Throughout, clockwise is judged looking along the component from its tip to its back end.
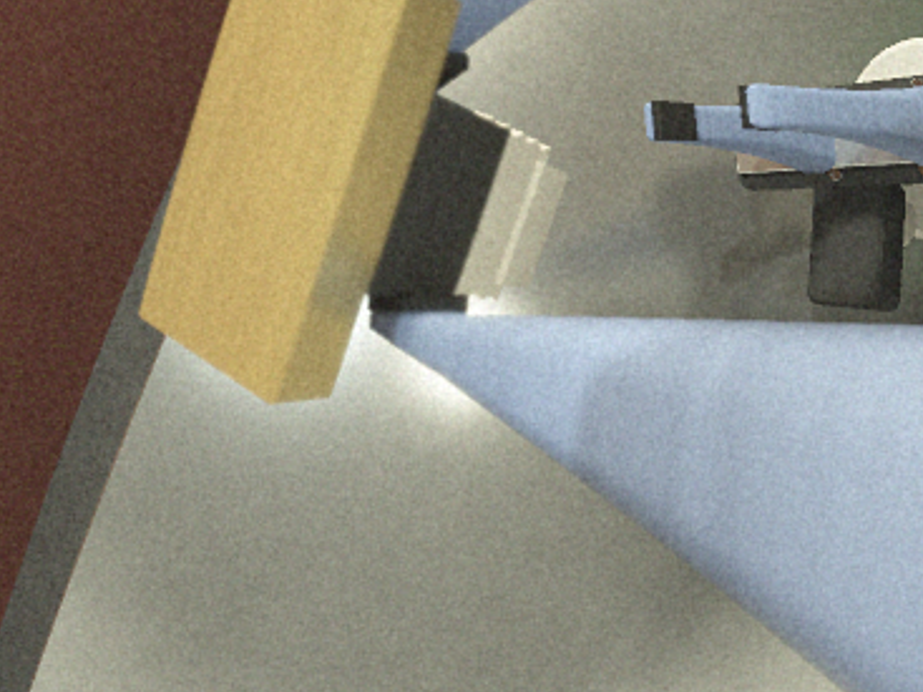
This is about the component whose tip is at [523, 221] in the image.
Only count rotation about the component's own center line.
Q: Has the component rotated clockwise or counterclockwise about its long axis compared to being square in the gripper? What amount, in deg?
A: Counterclockwise, 21.2 degrees
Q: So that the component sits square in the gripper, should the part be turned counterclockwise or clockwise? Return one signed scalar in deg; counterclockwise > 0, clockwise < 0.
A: -21.2
